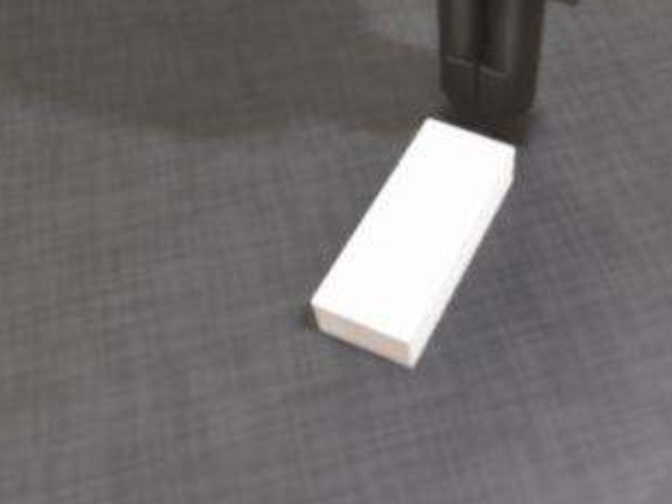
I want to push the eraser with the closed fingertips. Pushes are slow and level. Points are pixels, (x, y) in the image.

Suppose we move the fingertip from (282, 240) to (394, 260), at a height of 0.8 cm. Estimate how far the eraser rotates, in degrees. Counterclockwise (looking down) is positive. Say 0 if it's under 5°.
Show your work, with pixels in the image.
In the image, it goes mostly right.
The center of mass is at (420, 235).
The push's line passes below the center of mass.
Pushing right, below the center of mass, turns it counterclockwise.
Answer: 35
